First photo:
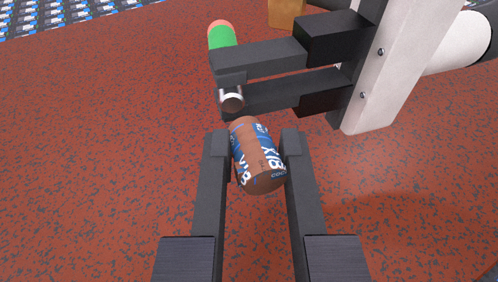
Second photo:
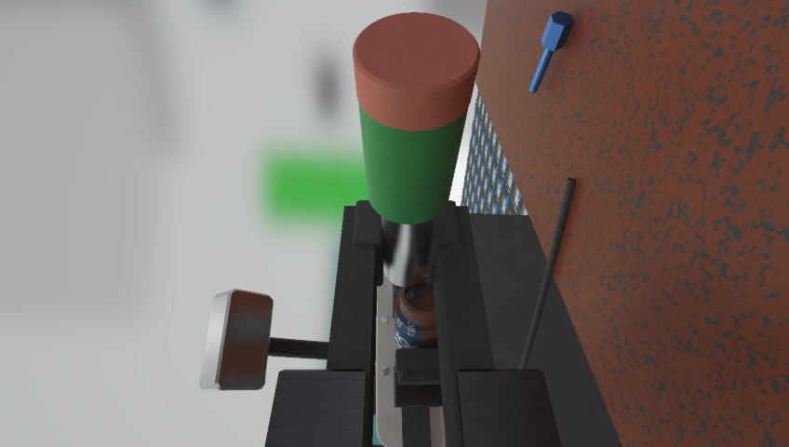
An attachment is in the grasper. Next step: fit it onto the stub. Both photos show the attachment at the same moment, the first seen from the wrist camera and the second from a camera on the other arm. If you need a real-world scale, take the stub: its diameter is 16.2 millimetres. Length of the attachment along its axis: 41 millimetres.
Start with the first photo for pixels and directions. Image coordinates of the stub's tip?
(232, 105)
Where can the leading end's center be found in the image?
(243, 128)
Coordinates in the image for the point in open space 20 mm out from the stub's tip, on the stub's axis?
(235, 128)
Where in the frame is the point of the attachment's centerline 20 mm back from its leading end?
(253, 152)
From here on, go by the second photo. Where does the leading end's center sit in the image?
(424, 293)
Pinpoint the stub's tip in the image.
(404, 269)
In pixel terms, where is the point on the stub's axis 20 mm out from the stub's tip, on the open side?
(403, 288)
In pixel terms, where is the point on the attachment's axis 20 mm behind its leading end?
(422, 316)
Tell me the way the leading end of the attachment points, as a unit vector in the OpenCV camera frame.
[0.00, -0.64, -0.77]
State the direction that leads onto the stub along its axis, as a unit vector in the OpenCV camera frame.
[0.00, -0.52, -0.86]
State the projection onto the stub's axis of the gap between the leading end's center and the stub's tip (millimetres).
12.1 mm
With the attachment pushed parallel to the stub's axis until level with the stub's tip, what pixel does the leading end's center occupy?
(426, 281)
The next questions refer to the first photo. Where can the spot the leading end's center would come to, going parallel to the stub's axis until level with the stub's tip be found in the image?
(241, 114)
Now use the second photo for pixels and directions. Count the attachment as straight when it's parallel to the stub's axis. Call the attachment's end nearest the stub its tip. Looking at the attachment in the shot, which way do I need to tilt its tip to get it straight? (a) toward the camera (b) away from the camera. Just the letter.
a
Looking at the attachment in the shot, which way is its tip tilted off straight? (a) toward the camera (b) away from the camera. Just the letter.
b
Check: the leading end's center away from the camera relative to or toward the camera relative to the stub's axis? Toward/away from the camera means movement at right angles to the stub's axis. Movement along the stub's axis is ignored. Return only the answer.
Toward
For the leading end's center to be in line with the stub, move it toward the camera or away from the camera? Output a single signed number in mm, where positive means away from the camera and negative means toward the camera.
4.2
